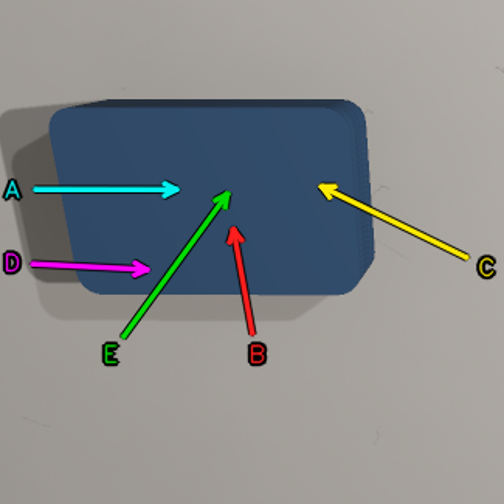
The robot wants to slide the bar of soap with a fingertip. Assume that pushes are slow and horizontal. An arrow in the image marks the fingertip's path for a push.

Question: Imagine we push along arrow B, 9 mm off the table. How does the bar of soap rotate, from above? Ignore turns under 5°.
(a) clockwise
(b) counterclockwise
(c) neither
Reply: c
